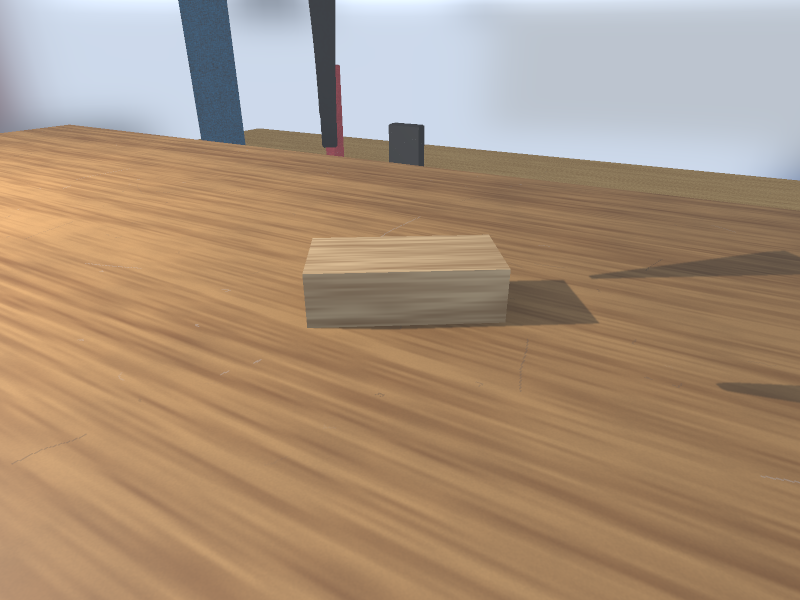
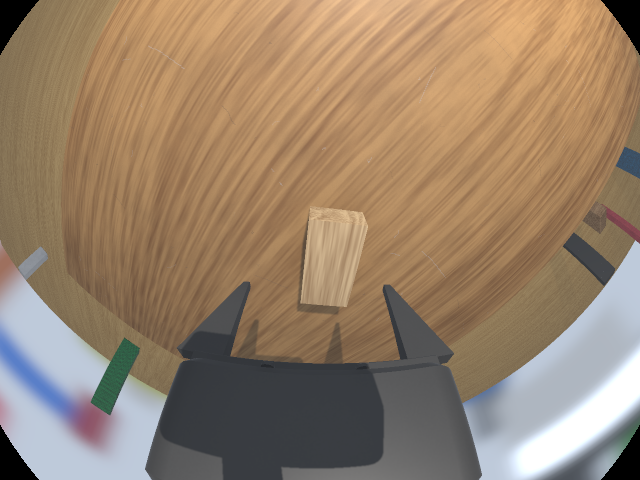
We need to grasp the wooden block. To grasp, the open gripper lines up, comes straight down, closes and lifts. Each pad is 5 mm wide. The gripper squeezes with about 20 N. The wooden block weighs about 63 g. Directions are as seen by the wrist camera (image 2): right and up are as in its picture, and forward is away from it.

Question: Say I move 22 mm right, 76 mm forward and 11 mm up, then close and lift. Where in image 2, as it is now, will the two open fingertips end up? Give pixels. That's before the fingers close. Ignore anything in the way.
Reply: (299, 257) and (384, 258)

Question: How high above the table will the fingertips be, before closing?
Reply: 13 mm

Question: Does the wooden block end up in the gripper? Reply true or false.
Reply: true

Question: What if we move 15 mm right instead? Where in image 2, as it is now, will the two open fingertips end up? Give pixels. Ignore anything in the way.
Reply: (274, 285) and (406, 285)

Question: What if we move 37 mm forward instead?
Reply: (265, 274) and (369, 277)

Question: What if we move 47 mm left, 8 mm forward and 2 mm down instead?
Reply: (189, 281) and (302, 288)

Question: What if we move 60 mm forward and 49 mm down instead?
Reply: (273, 325) and (362, 327)

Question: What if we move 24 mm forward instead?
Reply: (260, 277) and (373, 280)

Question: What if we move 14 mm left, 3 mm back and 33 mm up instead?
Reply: (224, 227) and (360, 230)

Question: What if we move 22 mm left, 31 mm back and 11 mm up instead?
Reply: (187, 269) and (353, 277)

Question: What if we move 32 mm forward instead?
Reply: (263, 275) and (371, 278)
